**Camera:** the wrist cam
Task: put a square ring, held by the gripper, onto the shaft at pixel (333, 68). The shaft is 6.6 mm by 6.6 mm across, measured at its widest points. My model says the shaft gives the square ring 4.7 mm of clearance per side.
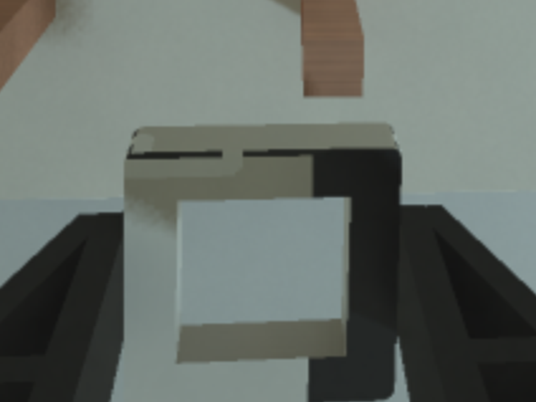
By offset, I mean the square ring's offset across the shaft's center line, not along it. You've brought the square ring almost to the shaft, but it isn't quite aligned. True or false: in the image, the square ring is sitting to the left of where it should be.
True

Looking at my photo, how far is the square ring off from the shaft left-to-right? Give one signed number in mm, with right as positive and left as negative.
-7.9 mm

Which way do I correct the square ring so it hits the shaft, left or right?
right

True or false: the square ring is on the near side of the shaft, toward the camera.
False

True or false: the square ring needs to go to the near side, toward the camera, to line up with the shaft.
True

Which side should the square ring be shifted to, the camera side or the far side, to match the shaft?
The camera side, 13.8 mm.
